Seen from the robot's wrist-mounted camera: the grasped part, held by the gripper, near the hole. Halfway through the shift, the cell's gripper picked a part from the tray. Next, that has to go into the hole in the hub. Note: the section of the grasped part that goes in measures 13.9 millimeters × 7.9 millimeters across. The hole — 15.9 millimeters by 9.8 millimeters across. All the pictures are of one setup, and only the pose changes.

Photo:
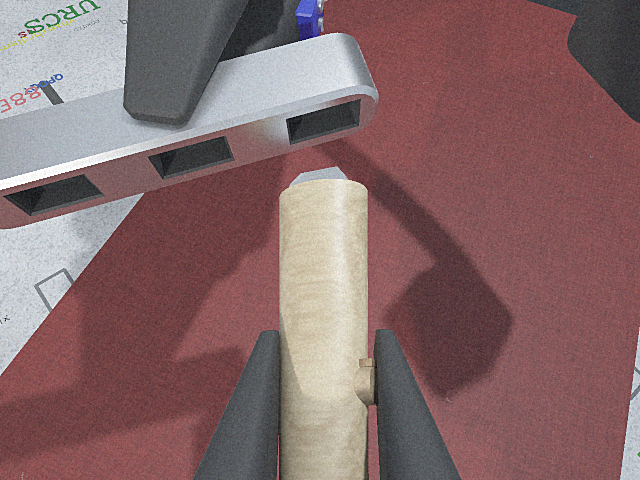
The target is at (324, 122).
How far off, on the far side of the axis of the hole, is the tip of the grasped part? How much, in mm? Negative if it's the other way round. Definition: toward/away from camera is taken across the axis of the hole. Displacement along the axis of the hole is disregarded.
10.9
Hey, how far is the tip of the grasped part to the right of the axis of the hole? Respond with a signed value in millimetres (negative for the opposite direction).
-4.3
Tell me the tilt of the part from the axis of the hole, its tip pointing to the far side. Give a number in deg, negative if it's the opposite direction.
3
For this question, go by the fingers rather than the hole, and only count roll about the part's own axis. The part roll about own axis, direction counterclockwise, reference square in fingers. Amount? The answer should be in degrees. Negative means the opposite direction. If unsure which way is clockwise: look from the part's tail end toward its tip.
20
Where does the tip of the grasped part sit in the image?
(322, 174)

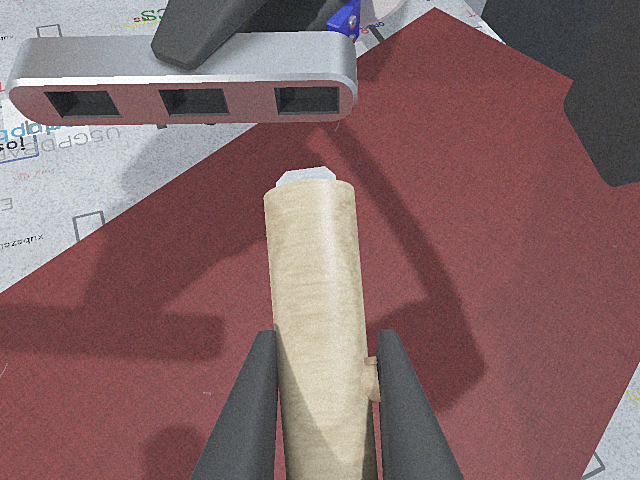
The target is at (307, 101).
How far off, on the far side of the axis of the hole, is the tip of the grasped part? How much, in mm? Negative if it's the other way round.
-3.8
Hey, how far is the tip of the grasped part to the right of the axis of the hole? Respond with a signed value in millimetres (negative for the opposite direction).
0.2
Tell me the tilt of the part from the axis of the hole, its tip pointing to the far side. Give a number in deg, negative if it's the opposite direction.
-7
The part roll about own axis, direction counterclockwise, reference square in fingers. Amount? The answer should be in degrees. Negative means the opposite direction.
6
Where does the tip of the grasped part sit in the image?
(307, 173)

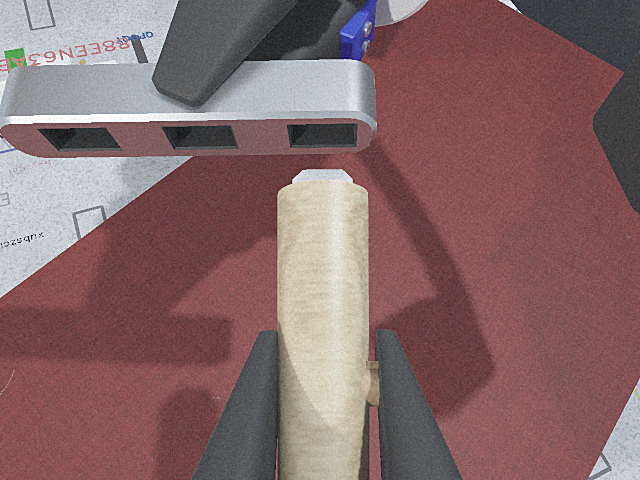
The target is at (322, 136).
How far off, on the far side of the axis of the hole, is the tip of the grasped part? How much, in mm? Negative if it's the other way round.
0.0
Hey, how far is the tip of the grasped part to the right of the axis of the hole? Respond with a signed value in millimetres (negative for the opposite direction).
0.0
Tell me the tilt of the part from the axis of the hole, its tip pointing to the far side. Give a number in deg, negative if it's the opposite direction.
0
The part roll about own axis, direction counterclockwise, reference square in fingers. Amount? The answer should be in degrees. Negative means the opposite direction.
0
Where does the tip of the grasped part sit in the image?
(322, 174)

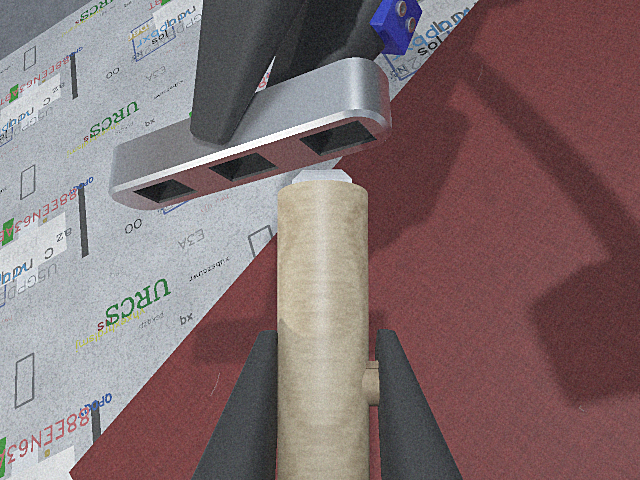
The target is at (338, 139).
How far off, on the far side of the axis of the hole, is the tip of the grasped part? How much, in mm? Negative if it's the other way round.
-3.9
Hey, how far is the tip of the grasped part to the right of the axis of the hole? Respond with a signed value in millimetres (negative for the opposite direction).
-4.1
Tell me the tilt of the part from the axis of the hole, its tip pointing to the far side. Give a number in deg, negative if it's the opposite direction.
2
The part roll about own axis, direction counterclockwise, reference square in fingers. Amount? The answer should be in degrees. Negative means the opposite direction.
0
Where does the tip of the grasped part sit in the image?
(322, 175)

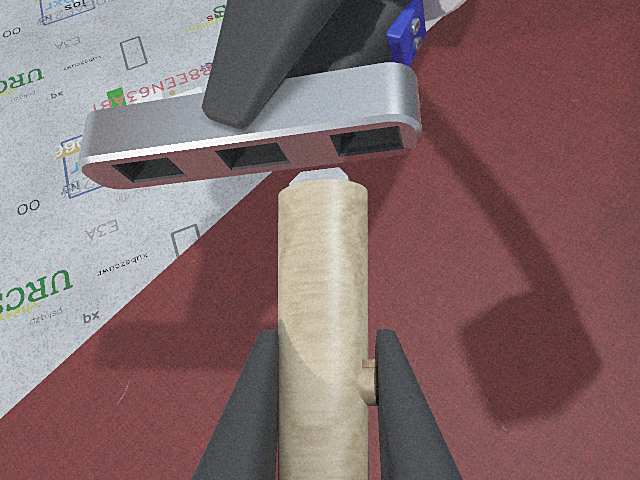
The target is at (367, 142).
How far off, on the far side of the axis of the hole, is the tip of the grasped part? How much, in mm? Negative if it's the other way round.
-1.6
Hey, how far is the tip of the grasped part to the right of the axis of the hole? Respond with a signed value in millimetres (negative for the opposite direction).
-11.2
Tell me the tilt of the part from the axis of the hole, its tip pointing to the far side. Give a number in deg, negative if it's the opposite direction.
0
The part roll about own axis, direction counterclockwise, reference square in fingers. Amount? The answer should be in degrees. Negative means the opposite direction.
13
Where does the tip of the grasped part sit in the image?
(322, 174)

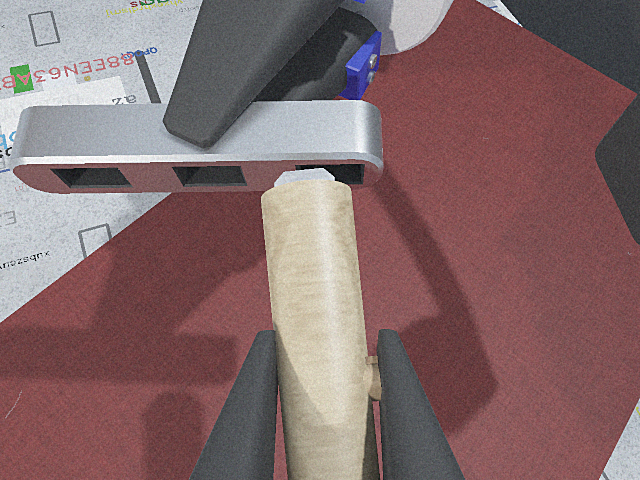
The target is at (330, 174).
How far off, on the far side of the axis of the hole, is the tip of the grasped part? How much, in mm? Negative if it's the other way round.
-5.8
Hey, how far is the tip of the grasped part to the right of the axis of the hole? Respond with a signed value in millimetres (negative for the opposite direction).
-6.5
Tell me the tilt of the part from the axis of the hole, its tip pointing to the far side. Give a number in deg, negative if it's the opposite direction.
0
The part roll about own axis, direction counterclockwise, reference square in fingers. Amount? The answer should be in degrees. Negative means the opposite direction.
0
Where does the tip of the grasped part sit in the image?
(304, 174)

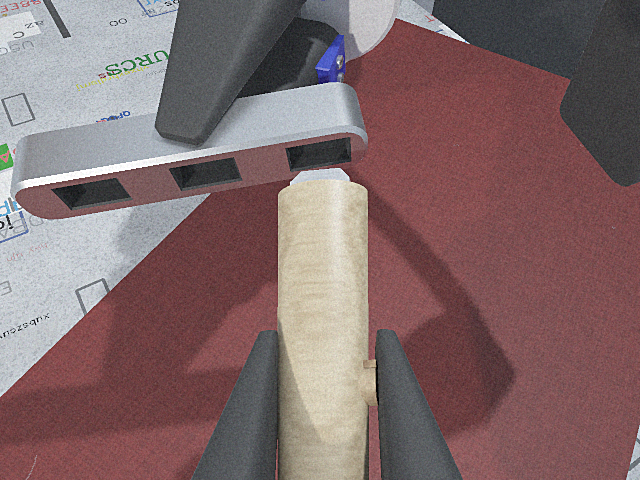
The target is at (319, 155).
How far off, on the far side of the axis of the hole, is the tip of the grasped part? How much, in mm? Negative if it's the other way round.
-8.4
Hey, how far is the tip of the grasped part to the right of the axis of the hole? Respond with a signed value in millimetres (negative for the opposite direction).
-0.2
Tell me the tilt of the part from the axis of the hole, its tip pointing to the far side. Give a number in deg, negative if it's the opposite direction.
-6
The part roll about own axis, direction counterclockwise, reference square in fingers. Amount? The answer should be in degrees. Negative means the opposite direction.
9
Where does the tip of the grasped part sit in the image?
(322, 174)

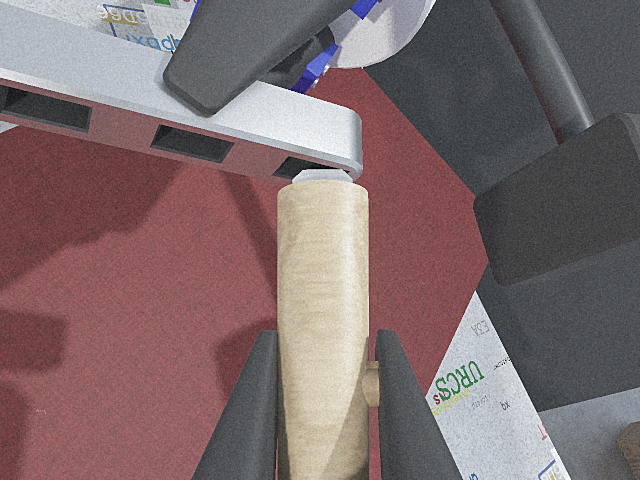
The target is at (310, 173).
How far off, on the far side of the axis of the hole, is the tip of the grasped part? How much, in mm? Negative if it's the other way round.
-6.3
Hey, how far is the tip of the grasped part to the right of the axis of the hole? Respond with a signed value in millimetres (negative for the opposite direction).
3.1
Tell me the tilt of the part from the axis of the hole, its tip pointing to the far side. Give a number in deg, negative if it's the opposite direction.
0
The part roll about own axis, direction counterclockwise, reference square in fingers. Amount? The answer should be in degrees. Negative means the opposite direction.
0
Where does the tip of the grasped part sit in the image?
(322, 174)
